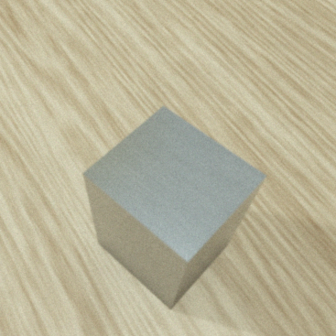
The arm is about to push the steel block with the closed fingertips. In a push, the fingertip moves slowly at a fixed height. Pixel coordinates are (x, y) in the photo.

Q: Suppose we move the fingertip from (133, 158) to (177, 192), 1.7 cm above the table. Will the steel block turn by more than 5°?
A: Yes
